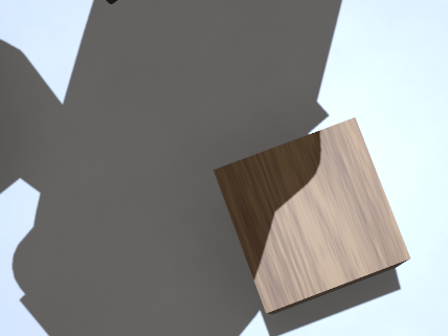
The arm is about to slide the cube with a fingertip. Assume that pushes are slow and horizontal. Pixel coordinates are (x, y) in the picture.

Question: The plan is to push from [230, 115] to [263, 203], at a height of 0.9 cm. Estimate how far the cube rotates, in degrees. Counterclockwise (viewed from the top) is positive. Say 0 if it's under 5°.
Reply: 20
